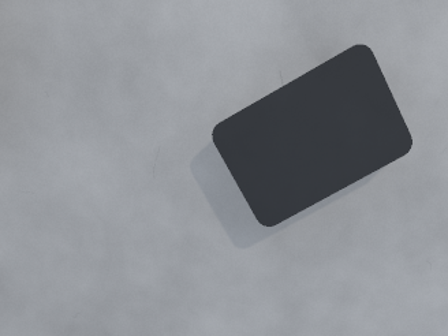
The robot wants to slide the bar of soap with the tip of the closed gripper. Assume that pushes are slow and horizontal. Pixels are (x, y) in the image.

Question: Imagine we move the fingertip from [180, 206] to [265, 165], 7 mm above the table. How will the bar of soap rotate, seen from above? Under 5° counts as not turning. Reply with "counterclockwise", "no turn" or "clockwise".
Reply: no turn
